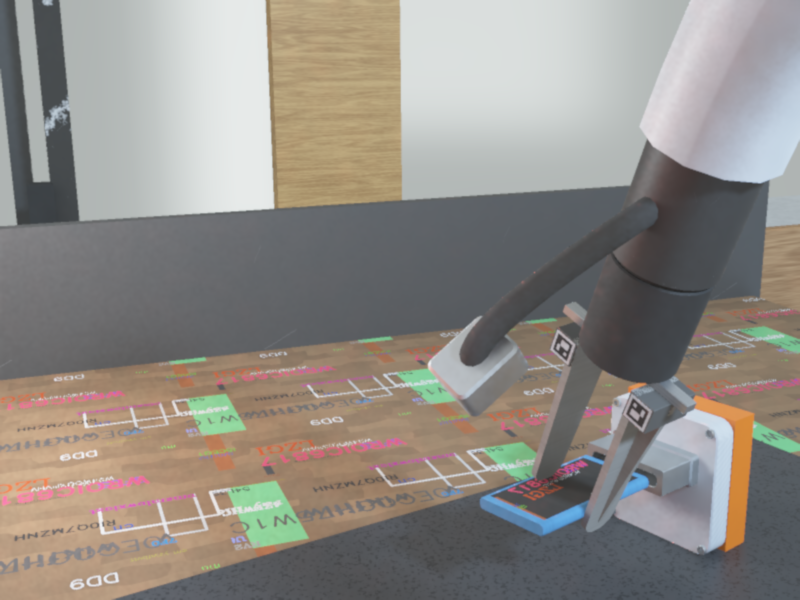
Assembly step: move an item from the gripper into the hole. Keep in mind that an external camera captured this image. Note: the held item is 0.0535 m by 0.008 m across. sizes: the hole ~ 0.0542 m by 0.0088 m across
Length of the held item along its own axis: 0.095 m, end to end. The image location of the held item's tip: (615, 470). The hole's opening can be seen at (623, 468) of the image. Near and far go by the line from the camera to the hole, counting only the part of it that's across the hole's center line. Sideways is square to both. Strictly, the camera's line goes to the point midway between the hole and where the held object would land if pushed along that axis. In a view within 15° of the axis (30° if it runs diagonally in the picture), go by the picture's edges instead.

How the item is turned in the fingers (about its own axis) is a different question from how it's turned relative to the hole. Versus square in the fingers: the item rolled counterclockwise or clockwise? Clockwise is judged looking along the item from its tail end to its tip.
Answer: counterclockwise

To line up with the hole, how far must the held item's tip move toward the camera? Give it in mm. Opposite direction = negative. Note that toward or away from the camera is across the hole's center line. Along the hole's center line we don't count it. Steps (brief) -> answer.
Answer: Tip at (615, 470), hole at (623, 468)
Gap along the axis ≈ 23.1 mm
Pushed straight in, it lands at (638, 461)
Its miss has a component of 16.2 px toward the camera
Scale that way ≈ 1.1 px/mm
Offset = 16.2 / 1.1 = 14.7 mm
Answer: -14.7

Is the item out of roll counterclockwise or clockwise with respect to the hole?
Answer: counterclockwise

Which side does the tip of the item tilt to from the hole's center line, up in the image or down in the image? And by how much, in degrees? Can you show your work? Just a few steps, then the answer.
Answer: Tip at (615, 470)
50 mm back along its center line: (562, 493)
If it were straight, that would be at (562, 492)
The difference has a component of 1.4 px down in the image
At about 1.66 px/mm, that's 1.4 / 1.66 = 0.8 mm
Its tail end leans asin(0.8 / 50) = 1° that way, so its tip points up in the image
Answer: up, 1 deg

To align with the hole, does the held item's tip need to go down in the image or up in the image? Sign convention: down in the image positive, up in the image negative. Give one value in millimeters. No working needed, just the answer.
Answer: 0.8

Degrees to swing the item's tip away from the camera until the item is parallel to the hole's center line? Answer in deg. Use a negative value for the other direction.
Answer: 1
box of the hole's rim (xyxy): [592, 452, 656, 486]
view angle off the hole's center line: 44 deg
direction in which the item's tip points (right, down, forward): [0.78, -0.18, 0.60]
